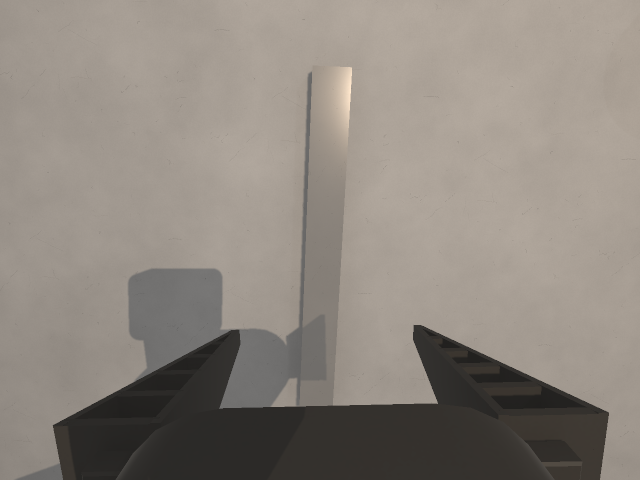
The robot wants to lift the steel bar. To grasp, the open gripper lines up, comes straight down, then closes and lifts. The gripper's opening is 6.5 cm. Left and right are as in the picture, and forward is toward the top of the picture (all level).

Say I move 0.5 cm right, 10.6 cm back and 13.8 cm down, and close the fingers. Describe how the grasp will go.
It swings in the fingers, since they grip too far from its center of mass.

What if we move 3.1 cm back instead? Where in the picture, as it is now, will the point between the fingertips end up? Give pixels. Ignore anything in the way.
(326, 407)

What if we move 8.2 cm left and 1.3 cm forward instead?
(103, 302)
